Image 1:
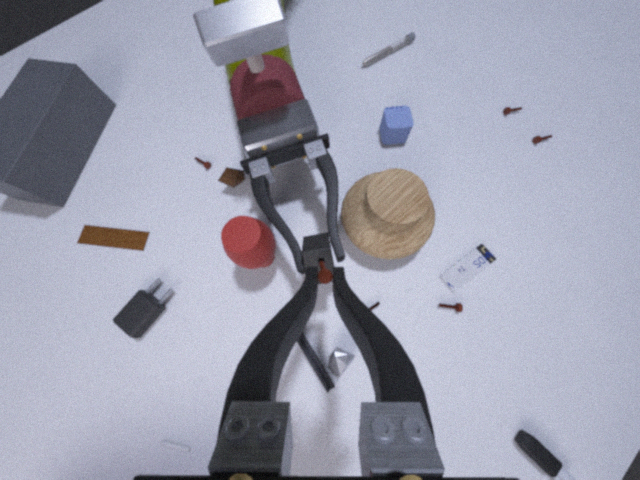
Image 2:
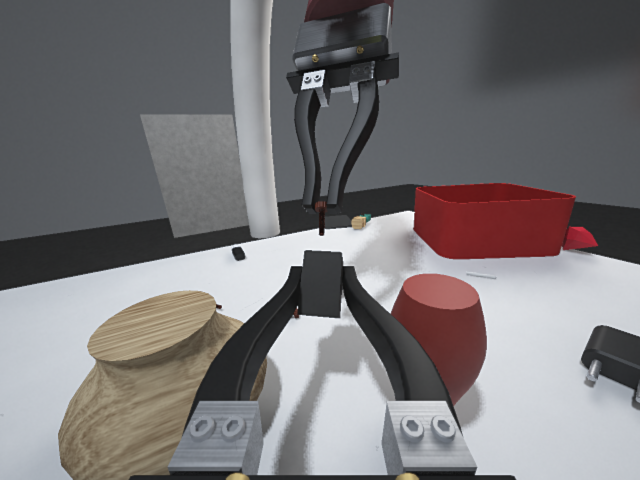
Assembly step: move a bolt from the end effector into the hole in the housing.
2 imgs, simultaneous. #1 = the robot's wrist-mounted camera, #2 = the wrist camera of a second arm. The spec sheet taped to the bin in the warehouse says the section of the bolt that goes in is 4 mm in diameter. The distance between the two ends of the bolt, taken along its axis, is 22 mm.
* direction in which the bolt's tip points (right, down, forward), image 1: [-0.12, -0.35, 0.93]
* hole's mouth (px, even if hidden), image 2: [321, 254]
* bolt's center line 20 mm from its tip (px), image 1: [325, 276]
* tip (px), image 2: [321, 235]
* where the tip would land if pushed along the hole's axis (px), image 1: [321, 256]
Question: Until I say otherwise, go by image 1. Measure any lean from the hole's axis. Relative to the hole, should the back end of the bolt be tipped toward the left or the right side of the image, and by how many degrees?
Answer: Toward the left side, 4 degrees
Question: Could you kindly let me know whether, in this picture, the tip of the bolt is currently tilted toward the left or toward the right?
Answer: The tip is tilted toward the left.
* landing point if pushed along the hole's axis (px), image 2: [320, 252]
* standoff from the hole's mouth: 11.9 mm
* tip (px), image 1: [321, 263]
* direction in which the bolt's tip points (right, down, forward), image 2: [-0.01, 0.95, -0.31]
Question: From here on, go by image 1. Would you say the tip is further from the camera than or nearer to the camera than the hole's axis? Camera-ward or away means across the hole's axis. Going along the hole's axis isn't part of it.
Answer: nearer
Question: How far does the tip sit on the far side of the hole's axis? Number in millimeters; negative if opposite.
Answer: -3.3
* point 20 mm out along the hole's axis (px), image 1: [322, 272]
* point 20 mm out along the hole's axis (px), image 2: [324, 225]
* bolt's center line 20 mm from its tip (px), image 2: [322, 206]
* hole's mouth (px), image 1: [321, 260]
